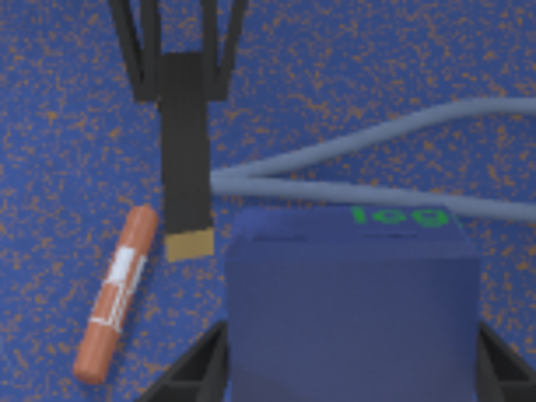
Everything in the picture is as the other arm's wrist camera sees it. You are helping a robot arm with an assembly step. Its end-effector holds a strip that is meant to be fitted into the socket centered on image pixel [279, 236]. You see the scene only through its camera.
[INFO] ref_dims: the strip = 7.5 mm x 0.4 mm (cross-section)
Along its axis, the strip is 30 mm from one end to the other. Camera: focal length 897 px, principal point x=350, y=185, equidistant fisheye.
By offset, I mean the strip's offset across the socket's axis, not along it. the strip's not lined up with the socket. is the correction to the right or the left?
to the right

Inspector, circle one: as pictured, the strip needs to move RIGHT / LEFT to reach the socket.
Right

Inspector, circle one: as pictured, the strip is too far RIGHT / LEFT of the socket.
Left

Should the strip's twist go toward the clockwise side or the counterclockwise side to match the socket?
clockwise

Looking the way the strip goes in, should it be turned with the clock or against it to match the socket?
With it

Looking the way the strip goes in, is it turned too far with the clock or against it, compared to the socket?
Against it

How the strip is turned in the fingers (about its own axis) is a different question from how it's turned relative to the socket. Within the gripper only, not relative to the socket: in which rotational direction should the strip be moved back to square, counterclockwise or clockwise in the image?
Clockwise

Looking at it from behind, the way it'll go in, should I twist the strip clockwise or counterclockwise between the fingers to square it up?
clockwise

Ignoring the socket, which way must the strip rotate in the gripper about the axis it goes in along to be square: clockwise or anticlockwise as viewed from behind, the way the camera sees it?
clockwise

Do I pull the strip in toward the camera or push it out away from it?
Push it out away from the camera, 9.3 mm.

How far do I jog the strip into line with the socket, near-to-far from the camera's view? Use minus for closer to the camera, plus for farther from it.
+9.3 mm
